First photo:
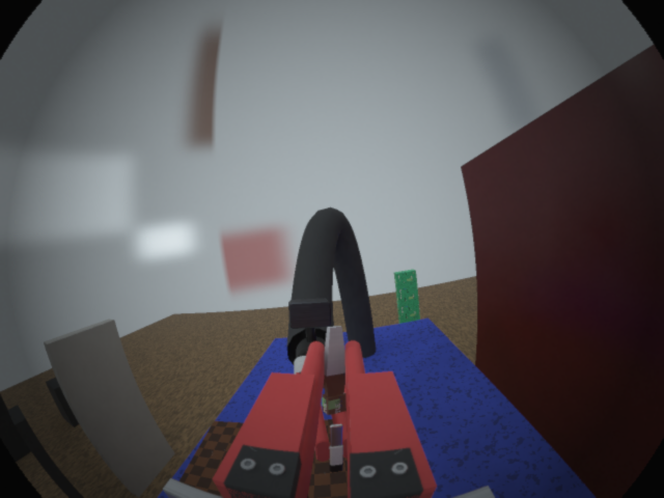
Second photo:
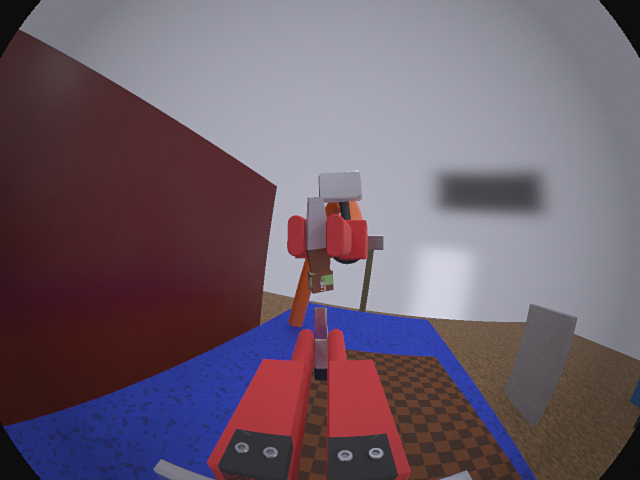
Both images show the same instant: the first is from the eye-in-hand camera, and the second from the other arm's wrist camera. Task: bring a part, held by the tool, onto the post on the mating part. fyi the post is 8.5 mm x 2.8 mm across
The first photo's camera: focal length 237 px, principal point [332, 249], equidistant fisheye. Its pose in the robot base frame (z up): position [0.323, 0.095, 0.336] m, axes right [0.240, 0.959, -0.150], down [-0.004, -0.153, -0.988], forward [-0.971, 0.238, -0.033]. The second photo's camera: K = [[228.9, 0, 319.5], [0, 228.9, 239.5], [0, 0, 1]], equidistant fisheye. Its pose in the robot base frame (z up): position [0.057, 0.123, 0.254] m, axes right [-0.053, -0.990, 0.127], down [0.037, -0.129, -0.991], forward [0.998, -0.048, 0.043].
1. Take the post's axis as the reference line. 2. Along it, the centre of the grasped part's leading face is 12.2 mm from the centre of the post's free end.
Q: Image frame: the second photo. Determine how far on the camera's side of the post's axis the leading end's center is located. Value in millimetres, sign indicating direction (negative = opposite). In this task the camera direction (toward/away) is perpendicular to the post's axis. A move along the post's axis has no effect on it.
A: 1

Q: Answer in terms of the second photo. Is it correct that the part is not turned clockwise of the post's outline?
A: Yes

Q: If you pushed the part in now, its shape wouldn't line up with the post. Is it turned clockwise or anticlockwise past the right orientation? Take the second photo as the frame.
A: It's turned anticlockwise past it.

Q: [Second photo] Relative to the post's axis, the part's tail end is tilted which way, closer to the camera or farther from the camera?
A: Closer

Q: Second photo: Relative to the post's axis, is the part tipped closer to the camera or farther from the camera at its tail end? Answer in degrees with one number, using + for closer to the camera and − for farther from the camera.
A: 13

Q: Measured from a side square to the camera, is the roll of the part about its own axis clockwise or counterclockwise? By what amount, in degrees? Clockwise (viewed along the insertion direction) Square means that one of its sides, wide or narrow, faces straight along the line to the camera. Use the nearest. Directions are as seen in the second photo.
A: Counterclockwise, 18°

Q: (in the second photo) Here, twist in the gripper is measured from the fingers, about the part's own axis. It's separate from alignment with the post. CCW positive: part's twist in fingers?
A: +32°

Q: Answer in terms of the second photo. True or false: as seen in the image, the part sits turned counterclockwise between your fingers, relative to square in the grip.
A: True

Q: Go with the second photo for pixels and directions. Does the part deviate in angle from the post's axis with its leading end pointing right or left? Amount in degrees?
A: Right, 3°

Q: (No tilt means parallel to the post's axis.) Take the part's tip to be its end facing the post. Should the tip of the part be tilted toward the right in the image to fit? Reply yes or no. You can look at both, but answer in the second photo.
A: no
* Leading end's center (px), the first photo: [334, 410]
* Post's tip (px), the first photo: [336, 425]
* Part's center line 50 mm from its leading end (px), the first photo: [334, 338]
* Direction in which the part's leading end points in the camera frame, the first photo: [0.00, 0.98, -0.22]
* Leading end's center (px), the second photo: [321, 289]
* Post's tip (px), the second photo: [320, 307]
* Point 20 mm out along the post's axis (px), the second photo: [319, 277]
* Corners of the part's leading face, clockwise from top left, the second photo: [308, 289], [329, 285], [334, 289], [312, 294]
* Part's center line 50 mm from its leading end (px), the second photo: [315, 209]
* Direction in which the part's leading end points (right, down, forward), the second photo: [0.06, 0.98, 0.18]
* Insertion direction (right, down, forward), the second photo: [0.02, 1.00, -0.04]
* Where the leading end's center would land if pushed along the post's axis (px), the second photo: [321, 308]
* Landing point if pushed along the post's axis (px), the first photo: [334, 423]

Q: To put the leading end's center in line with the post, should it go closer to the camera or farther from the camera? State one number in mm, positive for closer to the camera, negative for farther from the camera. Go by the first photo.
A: 1

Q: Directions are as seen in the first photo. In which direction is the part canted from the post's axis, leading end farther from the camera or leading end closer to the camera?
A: Closer

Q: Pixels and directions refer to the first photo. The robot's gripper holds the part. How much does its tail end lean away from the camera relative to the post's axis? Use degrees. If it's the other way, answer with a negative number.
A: 13
